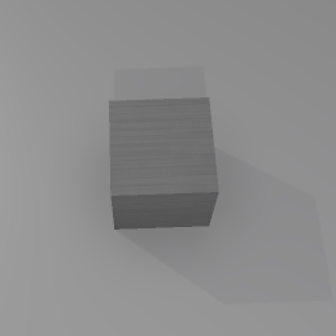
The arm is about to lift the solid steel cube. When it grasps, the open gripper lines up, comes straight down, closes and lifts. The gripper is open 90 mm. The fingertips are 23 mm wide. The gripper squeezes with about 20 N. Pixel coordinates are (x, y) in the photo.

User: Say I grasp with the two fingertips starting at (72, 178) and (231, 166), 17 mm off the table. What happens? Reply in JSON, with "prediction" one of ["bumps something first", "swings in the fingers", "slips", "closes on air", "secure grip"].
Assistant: {"prediction": "secure grip"}
